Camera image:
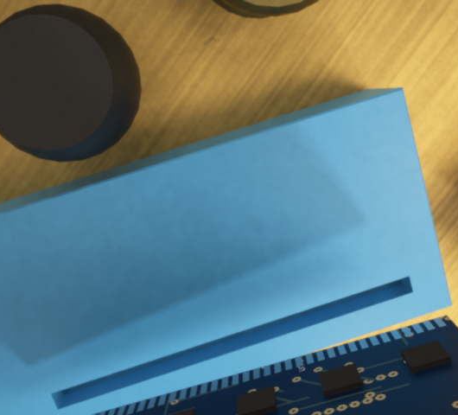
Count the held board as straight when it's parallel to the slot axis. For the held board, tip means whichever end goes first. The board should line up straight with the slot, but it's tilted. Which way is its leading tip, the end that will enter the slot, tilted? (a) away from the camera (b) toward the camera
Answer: a
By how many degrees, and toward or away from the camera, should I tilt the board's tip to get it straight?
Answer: 2 degrees, toward the camera.
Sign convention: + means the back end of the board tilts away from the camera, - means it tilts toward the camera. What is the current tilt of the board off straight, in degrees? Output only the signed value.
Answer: -2
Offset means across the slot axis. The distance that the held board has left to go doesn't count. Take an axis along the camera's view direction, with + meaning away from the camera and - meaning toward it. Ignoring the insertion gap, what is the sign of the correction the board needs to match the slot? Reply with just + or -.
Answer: +
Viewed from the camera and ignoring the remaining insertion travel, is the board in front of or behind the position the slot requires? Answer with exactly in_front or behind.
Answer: in_front
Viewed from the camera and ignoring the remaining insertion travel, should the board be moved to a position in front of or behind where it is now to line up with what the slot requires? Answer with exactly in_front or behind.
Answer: behind
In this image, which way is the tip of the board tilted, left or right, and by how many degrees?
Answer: Right, 6 degrees
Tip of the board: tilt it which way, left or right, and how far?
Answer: 6° to the left
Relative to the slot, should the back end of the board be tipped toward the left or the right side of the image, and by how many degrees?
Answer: Toward the right side, 6 degrees
